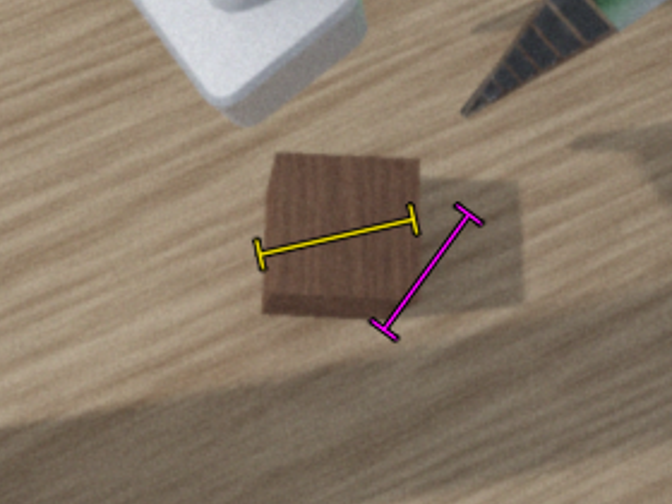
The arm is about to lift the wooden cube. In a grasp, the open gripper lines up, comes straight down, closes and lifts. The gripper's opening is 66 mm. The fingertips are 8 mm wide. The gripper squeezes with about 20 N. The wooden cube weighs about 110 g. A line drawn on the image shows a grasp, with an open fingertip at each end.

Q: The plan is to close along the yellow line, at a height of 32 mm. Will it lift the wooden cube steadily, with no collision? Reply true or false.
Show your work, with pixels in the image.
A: Open fingertips: (259, 254) and (413, 219)
Way in: clear.
The fingers overlap it by 24 mm from their tips.
Width at the pads: 60 mm
Once gripped, the pads press on it about 15° from head-on.
Weight: about 110 g
Center of mass: (335, 241), 1 mm horizontally from the middle of where it's gripped
The pads can hold that.
Answer: true
